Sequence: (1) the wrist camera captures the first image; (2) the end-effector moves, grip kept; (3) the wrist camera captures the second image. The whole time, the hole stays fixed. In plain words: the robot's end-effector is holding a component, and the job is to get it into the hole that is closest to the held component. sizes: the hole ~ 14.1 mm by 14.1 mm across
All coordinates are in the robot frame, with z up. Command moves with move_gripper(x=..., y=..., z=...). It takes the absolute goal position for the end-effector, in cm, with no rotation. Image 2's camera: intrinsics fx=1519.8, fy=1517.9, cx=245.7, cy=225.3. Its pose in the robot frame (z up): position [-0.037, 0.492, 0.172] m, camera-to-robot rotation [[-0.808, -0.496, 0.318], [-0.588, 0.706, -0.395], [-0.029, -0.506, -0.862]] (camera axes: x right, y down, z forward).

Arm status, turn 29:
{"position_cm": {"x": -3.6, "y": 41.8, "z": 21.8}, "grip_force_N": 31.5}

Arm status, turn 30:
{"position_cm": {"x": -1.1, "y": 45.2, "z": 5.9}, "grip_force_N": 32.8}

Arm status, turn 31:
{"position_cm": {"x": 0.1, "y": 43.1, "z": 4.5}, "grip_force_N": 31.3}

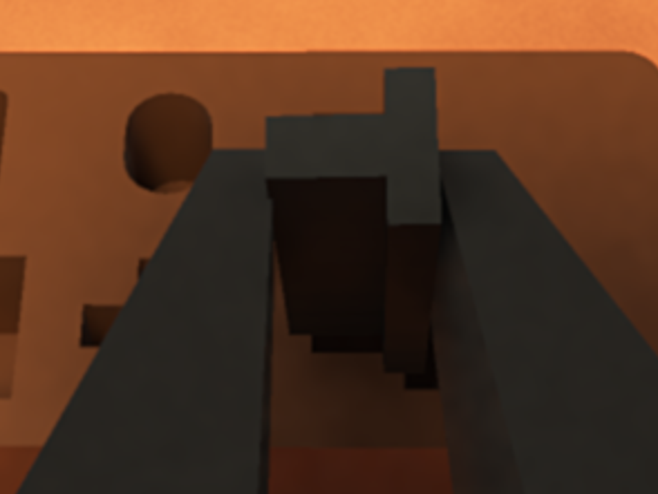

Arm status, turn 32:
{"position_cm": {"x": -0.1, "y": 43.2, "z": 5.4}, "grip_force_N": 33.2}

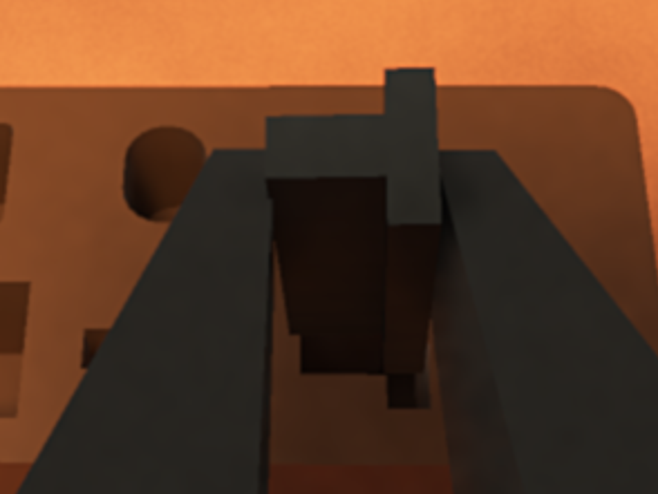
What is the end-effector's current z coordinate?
5.4
